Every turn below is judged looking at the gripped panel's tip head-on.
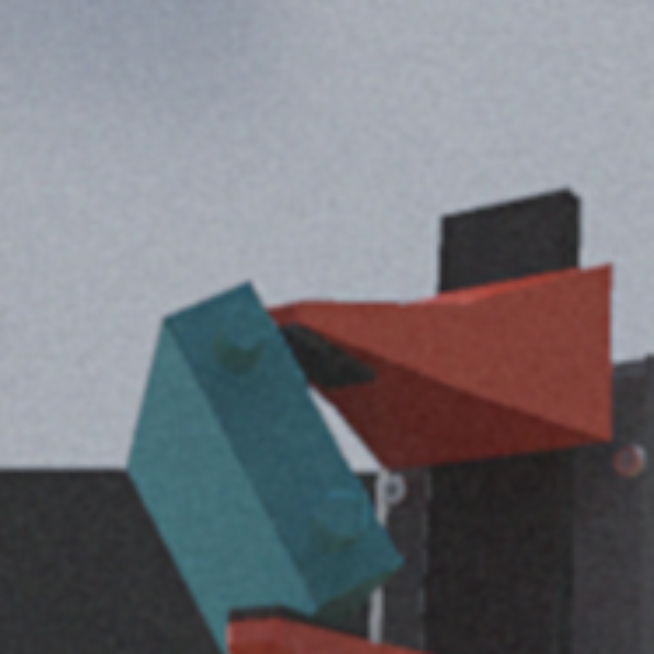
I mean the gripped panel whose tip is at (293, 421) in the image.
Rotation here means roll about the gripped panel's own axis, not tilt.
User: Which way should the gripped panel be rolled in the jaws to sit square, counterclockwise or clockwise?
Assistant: Clockwise
